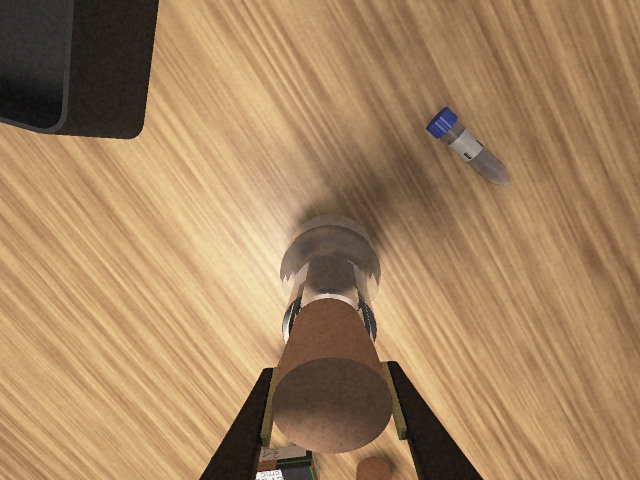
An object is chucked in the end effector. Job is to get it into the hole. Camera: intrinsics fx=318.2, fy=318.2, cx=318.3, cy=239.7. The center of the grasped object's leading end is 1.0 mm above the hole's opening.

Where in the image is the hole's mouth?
(329, 331)
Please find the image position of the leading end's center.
(328, 329)
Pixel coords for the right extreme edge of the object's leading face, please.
(362, 329)
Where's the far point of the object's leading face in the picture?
(327, 357)
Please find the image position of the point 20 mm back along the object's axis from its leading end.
(329, 360)
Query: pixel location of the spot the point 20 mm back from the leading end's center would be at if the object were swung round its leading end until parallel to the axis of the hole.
(327, 358)
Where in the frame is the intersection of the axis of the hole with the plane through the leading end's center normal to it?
(329, 332)
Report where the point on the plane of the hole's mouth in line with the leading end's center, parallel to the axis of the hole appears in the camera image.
(328, 327)
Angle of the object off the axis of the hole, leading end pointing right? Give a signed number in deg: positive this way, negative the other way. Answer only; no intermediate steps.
-2
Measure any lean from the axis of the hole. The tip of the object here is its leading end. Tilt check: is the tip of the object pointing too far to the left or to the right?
left
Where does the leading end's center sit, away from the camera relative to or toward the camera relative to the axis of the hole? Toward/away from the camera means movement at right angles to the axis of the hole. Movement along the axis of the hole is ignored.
Toward
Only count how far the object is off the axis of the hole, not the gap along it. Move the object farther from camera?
Yes
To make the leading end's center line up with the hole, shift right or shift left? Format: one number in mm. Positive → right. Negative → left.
+0.4
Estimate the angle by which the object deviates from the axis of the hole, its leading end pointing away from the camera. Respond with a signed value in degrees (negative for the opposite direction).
-2
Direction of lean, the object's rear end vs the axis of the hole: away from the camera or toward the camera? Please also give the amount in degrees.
2° away
